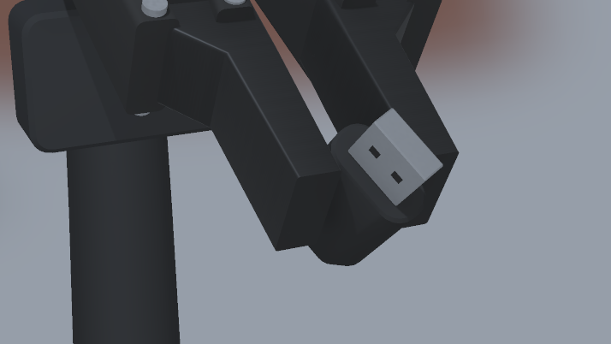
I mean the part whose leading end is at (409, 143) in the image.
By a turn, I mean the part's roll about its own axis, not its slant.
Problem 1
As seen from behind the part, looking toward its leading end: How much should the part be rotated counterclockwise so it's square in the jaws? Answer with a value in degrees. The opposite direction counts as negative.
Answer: +27
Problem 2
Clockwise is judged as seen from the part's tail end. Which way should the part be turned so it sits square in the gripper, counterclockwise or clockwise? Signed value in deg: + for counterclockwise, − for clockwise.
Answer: +27
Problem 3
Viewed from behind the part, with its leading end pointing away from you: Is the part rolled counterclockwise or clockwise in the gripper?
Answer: Clockwise
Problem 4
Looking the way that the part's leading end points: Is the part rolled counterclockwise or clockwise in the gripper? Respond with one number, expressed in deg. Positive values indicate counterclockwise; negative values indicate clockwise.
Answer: -27
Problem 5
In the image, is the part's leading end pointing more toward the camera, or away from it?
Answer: Toward
